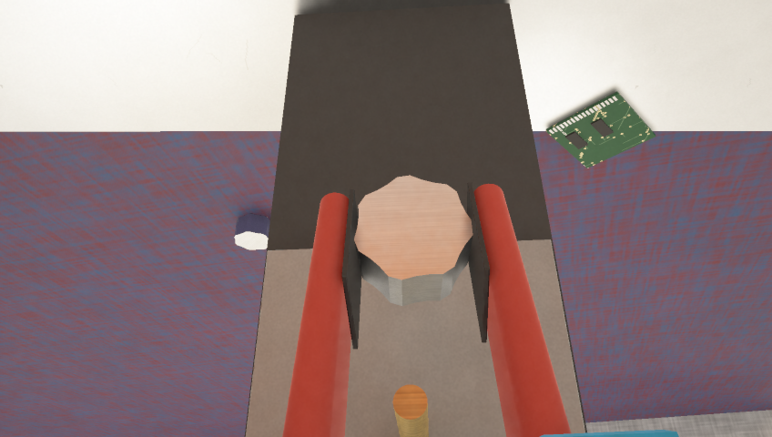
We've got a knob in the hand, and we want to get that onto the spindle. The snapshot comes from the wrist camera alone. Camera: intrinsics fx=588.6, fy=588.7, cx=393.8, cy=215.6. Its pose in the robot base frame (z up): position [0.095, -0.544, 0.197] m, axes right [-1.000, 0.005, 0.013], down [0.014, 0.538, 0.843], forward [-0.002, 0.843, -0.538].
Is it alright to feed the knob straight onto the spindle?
Not yet. Tilt the knob's tail end 2 deg further from the camera, pivoting on its leading end. Move the knob 3 mm to the left and 29 mm nearer to the camera. Then slide it straight on.
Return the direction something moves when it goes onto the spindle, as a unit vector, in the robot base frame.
[-0.05, 1.00, 0.00]
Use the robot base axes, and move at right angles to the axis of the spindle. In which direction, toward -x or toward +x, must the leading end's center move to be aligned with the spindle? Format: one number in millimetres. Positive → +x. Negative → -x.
1
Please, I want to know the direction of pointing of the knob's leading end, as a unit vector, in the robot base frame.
[-0.02, 1.00, -0.04]
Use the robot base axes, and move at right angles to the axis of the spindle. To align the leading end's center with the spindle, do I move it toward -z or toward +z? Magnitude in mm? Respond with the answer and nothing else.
+z, 29 mm
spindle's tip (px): (410, 401)
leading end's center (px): (412, 255)
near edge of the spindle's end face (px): (411, 419)
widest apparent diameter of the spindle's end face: 35 px
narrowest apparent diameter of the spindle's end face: 34 px
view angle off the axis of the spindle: 15 deg
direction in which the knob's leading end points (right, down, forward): [0.02, 0.51, 0.86]
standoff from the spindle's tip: 5 mm
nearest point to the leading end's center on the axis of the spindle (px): (409, 395)
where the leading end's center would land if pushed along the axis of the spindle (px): (413, 265)
